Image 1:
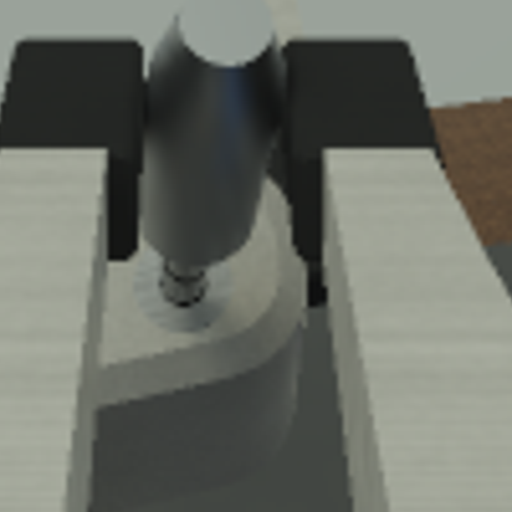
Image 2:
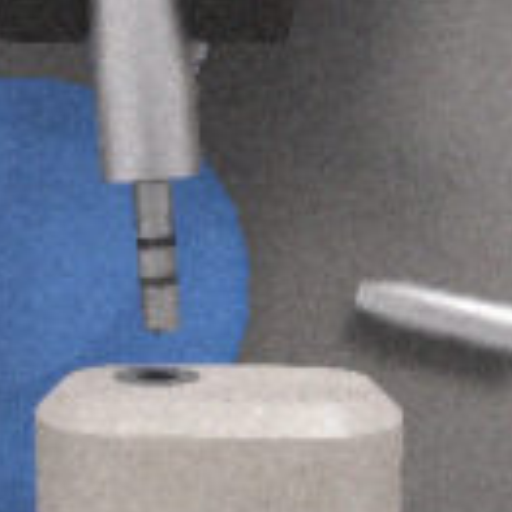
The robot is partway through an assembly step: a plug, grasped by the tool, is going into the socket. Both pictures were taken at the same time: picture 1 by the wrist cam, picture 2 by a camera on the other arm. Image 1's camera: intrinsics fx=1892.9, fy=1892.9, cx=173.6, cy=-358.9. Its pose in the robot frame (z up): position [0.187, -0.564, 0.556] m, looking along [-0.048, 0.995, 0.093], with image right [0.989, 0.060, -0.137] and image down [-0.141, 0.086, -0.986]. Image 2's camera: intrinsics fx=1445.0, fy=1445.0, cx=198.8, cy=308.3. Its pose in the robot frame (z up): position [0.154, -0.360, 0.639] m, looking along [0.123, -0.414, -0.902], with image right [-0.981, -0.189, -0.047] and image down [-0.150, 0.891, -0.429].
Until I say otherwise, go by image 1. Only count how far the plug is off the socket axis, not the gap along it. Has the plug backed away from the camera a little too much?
No

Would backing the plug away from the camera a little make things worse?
No

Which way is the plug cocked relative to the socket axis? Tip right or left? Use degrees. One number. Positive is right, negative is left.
-4

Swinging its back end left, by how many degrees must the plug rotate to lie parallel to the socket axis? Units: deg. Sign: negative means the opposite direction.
4

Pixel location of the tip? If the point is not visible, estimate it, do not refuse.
(181, 283)

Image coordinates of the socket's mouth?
(183, 283)

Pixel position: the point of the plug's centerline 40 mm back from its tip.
(225, 29)

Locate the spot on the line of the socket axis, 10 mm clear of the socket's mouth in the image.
(182, 232)

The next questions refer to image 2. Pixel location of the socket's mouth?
(156, 376)

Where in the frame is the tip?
(162, 330)

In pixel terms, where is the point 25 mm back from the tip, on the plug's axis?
(142, 51)

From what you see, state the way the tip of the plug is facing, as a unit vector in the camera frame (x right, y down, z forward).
[0.06, 0.99, 0.15]

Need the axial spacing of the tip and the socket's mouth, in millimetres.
3.9 mm

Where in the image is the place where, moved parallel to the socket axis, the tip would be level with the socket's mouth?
(162, 373)

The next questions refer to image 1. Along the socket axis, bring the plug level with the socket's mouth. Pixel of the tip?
(181, 302)
